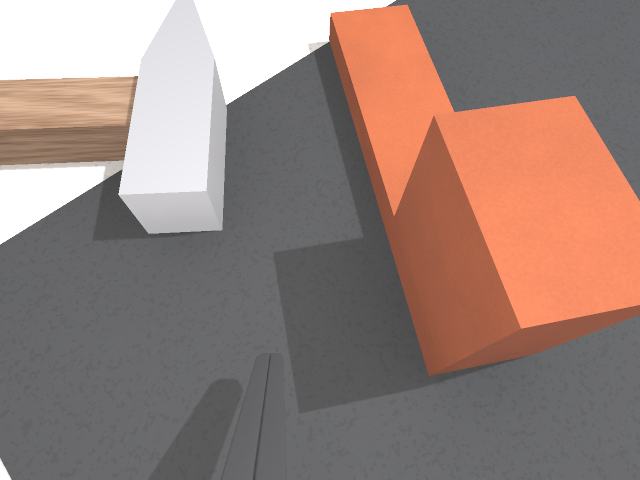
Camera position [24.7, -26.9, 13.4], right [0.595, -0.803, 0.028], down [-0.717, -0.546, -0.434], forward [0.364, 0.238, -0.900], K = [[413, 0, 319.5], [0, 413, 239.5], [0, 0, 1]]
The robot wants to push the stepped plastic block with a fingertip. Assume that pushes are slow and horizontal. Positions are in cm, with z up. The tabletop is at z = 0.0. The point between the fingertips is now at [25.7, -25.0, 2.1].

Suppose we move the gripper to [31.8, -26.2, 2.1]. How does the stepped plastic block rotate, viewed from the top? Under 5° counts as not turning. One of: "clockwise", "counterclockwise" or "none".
none

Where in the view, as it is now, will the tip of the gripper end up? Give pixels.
[423, 223]
